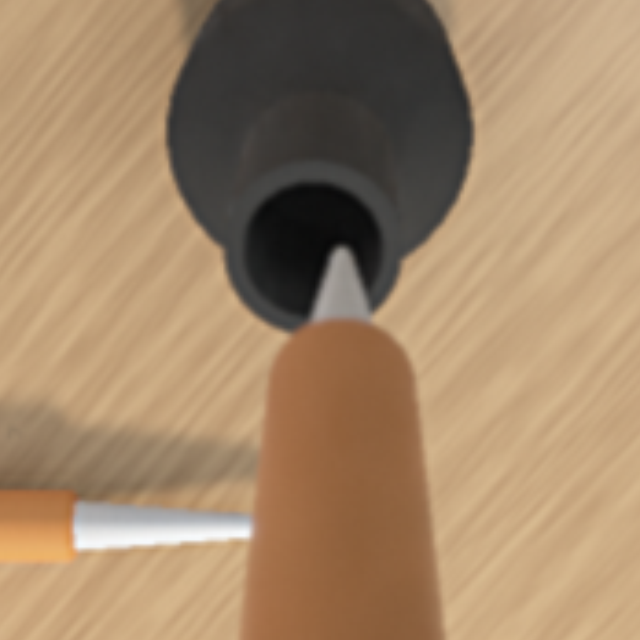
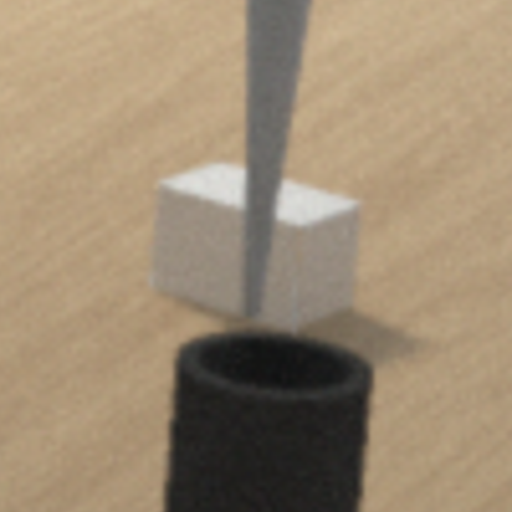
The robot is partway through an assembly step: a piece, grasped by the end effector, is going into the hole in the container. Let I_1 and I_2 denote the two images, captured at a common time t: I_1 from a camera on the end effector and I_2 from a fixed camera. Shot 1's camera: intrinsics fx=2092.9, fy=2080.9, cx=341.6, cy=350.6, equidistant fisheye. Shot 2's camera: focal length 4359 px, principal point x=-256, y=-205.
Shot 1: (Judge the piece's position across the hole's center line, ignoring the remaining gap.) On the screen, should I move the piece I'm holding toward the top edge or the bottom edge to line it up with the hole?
bottom
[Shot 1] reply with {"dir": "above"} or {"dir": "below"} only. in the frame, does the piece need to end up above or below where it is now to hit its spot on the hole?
{"dir": "below"}
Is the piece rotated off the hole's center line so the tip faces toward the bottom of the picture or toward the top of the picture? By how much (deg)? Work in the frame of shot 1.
0.0 degrees
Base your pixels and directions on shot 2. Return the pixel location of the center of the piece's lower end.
x=251, y=314
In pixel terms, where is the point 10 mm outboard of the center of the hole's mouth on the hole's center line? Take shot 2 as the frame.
x=284, y=260
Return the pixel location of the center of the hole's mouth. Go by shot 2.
x=274, y=364
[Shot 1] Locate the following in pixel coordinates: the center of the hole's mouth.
x=313, y=250
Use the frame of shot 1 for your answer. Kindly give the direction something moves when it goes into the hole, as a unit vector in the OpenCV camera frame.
[0.00, -0.28, 0.96]
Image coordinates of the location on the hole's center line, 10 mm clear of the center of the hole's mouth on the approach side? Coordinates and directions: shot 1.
x=311, y=274
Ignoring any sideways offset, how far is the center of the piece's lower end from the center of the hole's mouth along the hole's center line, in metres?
0.0051 m
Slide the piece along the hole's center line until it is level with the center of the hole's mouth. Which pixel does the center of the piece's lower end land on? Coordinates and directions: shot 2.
x=246, y=367
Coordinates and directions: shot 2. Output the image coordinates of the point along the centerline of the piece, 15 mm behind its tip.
x=265, y=156
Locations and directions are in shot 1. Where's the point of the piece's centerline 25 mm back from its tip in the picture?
x=342, y=325
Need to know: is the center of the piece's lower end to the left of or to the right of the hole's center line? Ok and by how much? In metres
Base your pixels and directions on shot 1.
0.0029 m right
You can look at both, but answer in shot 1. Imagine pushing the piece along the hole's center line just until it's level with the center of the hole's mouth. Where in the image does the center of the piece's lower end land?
x=342, y=243
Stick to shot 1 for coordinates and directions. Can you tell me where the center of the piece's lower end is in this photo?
x=342, y=255
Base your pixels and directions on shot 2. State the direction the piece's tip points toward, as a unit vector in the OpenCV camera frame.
[-0.06, 0.97, 0.22]
